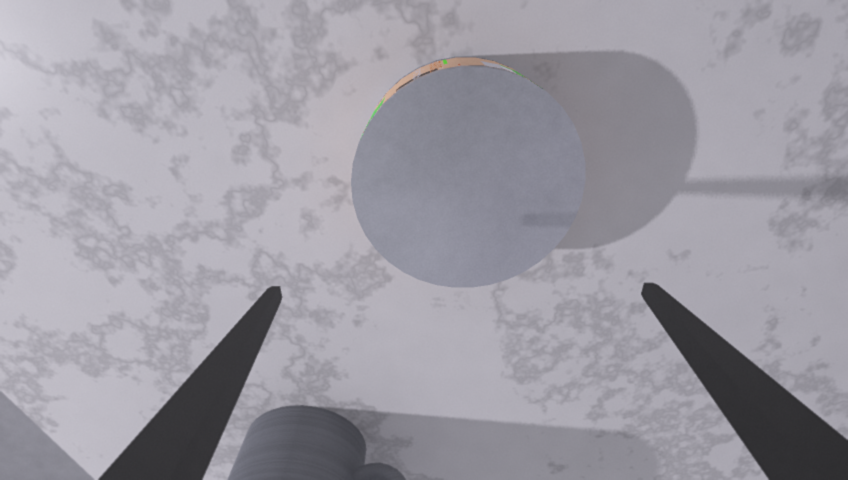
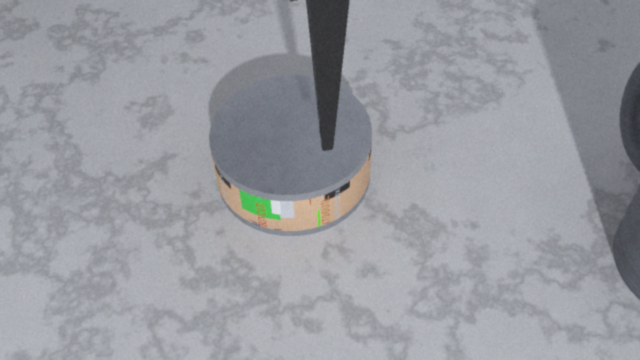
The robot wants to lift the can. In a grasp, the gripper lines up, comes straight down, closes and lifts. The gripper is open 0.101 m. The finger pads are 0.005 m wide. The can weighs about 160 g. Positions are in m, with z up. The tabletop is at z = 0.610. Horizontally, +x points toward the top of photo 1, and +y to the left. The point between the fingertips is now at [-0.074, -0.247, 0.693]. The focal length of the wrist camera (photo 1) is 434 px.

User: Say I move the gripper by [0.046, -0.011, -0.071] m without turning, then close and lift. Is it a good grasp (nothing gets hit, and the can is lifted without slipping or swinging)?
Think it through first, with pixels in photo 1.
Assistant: Open fingertips: [346, 80] and [616, 77]
Their height above the table: 0.012 m
Way in: clear.
The fingers overlap it by 0.023 m from their tips.
They meet a corner or a slope.
That's too steep for friction to hold.
Answer: No

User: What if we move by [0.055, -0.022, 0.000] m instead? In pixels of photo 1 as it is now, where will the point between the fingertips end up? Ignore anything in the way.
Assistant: [573, 84]

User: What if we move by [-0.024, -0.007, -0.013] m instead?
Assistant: [477, 326]
